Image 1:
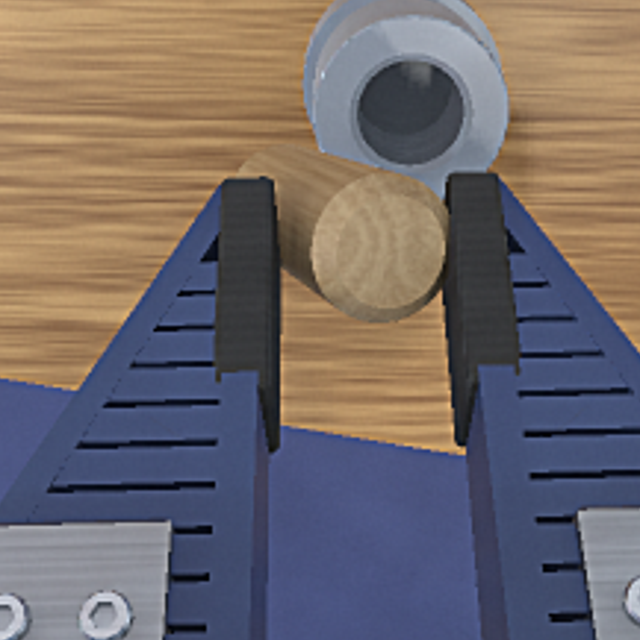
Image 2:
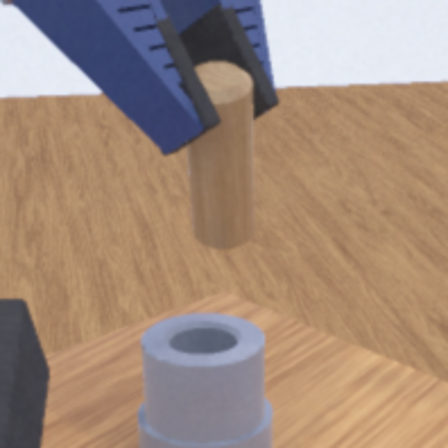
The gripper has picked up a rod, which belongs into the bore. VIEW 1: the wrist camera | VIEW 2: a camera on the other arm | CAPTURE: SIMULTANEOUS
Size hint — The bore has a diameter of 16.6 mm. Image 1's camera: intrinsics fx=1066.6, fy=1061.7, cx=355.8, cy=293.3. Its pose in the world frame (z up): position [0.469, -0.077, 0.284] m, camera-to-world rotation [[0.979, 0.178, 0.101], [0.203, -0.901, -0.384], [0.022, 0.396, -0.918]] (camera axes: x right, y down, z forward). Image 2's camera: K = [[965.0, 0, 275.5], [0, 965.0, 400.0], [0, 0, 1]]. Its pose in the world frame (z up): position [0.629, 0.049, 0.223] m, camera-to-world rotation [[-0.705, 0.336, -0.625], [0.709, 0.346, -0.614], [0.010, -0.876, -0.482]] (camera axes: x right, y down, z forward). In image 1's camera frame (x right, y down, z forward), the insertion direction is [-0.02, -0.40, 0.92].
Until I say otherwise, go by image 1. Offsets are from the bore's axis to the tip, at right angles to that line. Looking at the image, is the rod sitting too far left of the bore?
Yes
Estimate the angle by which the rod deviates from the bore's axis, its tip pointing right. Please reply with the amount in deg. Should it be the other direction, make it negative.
-18
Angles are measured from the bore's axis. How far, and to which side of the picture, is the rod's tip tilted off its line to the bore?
18° to the left
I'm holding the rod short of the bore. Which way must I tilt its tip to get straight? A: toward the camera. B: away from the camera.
A
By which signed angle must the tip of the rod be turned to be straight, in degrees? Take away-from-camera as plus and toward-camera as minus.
-10°
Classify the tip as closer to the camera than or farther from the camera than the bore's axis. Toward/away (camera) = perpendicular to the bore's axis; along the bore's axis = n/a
Farther
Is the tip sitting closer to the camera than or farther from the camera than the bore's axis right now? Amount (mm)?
Farther, 6 mm
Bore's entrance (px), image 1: [411, 115]
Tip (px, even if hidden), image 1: [282, 199]
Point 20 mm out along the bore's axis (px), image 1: [421, 150]
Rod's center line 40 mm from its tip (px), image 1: [377, 245]
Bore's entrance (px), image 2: [203, 337]
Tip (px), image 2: [224, 235]
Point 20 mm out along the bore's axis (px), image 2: [200, 260]
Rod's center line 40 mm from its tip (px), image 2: [217, 93]
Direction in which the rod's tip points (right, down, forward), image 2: [0.00, 0.66, 0.75]
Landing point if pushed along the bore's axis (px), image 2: [225, 305]
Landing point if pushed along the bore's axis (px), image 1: [287, 160]
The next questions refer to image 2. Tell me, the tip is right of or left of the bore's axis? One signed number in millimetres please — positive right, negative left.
6
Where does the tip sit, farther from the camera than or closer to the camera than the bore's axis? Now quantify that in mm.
Farther, 20 mm
